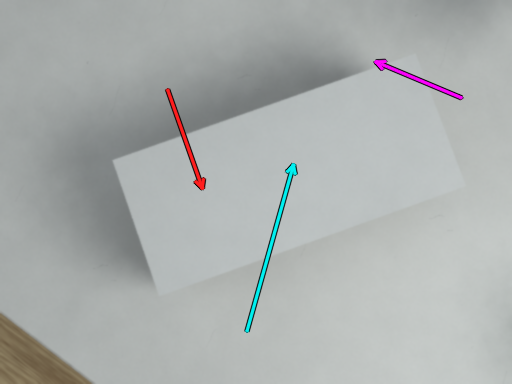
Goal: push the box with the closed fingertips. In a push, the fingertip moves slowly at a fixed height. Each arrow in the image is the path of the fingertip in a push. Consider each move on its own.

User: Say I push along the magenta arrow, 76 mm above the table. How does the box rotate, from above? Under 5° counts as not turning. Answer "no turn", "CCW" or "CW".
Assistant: CCW

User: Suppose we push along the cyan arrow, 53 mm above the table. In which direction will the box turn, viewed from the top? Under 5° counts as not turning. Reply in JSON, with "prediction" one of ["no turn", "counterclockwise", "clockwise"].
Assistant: {"prediction": "no turn"}

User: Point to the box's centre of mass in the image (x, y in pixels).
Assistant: (285, 180)
